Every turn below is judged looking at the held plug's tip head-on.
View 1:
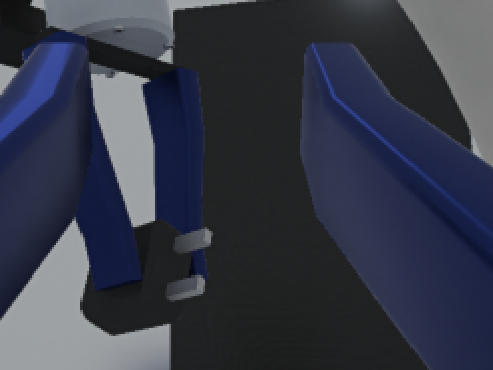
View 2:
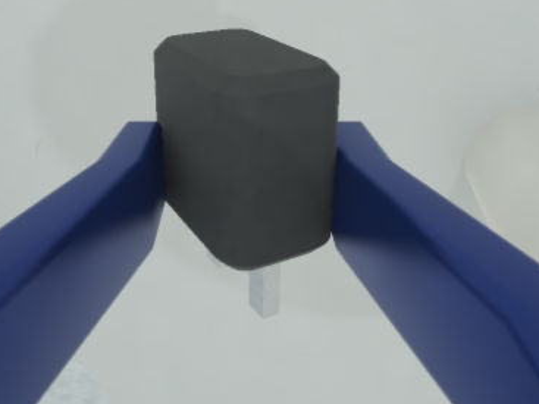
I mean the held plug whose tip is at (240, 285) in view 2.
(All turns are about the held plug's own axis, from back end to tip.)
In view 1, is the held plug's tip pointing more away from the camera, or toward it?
toward
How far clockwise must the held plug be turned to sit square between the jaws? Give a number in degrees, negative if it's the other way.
-28
